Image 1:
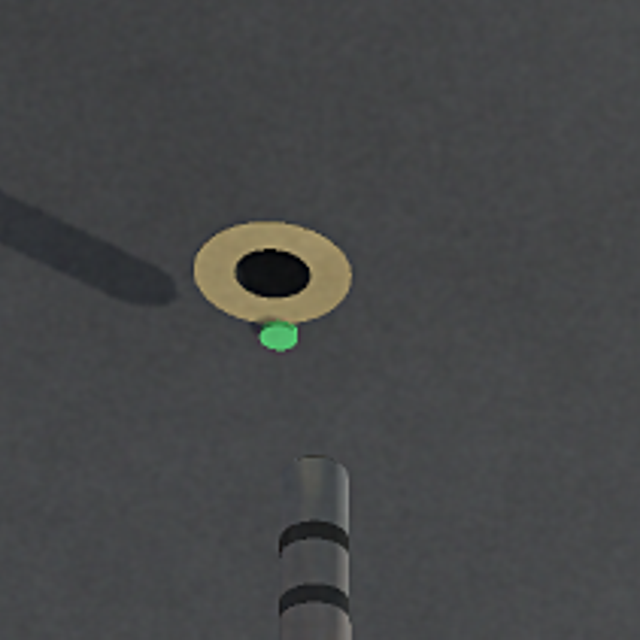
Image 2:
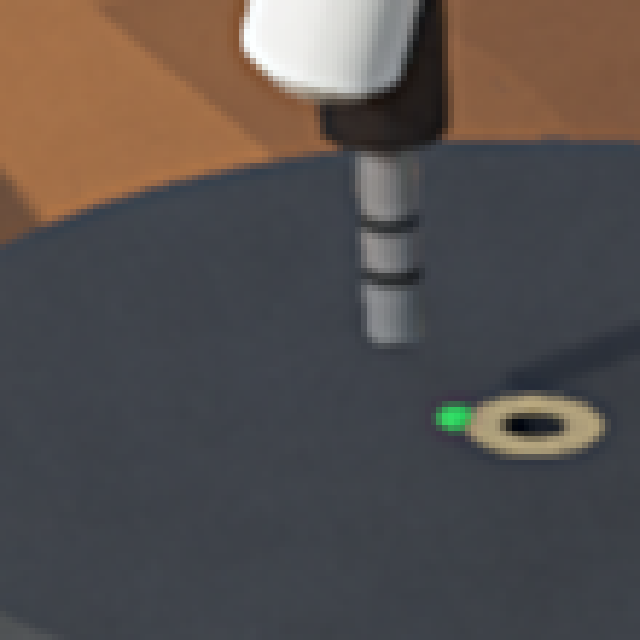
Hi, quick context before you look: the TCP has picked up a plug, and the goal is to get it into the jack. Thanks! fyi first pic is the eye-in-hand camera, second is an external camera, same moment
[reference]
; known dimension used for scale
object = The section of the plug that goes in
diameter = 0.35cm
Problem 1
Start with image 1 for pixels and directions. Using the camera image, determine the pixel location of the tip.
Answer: (314,467)
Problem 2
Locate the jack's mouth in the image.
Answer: (272,273)
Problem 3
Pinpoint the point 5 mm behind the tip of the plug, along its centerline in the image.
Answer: (314,554)
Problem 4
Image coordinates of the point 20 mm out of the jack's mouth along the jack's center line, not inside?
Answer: (245,618)
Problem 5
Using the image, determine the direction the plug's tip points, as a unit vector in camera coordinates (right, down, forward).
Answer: [0.00, -0.63, 0.78]
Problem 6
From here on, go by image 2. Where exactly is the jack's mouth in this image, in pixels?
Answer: (534,425)
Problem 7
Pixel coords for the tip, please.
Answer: (396,338)
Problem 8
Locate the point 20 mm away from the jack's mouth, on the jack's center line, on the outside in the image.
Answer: (536,120)
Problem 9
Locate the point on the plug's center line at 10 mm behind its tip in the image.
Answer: (388,187)
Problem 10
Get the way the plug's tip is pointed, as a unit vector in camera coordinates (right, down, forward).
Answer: [-0.01, 0.87, 0.49]
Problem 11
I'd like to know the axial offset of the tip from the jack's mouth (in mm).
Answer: 6.1
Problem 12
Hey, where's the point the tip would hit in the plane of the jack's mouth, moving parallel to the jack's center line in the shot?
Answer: (396,430)
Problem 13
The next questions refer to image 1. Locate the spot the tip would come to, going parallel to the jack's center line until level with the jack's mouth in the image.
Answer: (320,370)
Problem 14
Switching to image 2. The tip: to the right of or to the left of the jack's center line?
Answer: left
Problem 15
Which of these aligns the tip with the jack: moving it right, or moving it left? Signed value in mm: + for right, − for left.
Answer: 8.3
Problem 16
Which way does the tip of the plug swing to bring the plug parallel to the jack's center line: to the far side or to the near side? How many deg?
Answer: 2 degrees to the near side
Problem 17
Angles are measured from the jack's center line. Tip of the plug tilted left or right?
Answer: Right
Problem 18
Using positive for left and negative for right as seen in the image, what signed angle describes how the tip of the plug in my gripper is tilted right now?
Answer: -2°
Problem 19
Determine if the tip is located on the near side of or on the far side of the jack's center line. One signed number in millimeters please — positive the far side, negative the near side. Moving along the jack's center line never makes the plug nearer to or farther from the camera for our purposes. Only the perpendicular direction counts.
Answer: -0.7
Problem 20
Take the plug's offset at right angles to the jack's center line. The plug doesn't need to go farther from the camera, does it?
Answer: Yes, it does.
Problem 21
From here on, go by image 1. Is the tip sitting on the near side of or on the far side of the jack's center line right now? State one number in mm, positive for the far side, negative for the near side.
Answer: 7.8
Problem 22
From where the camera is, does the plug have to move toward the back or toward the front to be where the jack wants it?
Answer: front
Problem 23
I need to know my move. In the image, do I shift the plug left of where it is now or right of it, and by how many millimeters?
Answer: Left of it, 2.9 mm
